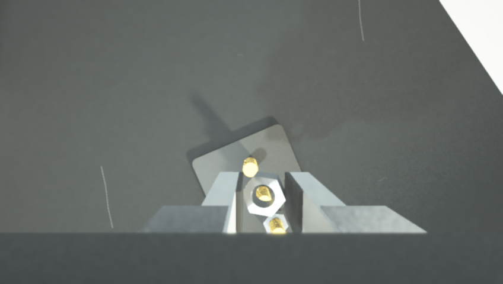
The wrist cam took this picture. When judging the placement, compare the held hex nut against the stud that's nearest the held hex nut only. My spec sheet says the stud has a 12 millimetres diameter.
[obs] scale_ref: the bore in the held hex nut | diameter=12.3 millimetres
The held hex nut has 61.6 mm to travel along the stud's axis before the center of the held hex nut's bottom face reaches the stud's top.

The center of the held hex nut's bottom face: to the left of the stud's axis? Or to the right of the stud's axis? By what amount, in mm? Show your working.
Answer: Leading end at (265, 189), stud at (250, 169)
Gap along the axis ≈ 61.6 mm
Pushed straight on, it lands at (260, 169)
Its miss has a component of 9.9 px to the right
Scale that way ≈ 1.28 px/mm
Offset = 9.9 / 1.28 = 7.7 mm
Final answer: right, 7.7 mm
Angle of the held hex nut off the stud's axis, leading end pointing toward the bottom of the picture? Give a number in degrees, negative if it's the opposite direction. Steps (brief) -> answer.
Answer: Leading end at (265, 189)
10 mm back along its center line: (263, 196)
If it were straight, that would be at (266, 194)
The difference has a component of 1.5 px toward the bottom of the picture
At about 1.98 px/mm, that's 1.5 / 1.98 = 0.8 mm
Its back end leans asin(0.8 / 10) = 5° that way, so its leading end points toward the top of the picture
Final answer: -5
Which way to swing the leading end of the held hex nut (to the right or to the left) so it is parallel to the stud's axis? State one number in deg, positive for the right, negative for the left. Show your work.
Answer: Leading end at (265, 189)
10 mm back along its center line: (263, 196)
If it were straight, that would be at (266, 194)
The difference has a component of 3.7 px to the left
At about 2.02 px/mm, that's 3.7 / 2.02 = 1.8 mm
Its back end leans asin(1.8 / 10) = 10° that way, so its leading end points to the right
Final answer: -10
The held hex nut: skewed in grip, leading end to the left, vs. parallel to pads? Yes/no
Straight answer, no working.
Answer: no
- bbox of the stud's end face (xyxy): [243, 162, 257, 176]
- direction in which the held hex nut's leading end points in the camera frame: [0.18, -0.13, 0.98]
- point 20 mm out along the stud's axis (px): (250, 174)
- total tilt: 12°
